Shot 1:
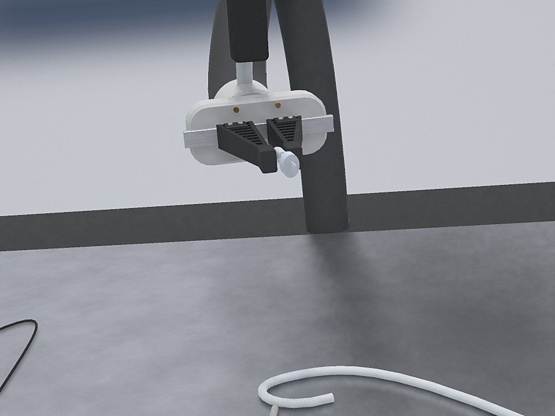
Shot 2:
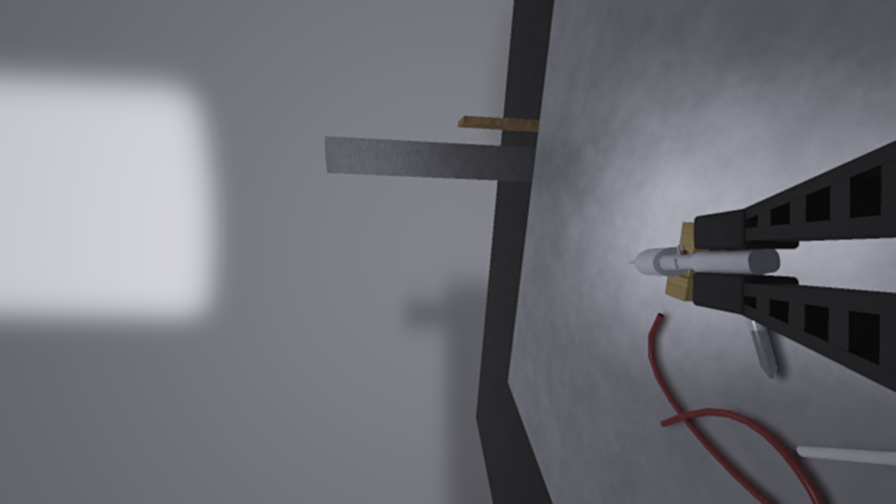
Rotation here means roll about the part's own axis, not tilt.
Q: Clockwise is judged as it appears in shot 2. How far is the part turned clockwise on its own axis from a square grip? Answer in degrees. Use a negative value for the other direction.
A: -10

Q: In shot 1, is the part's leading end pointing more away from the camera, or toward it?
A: toward
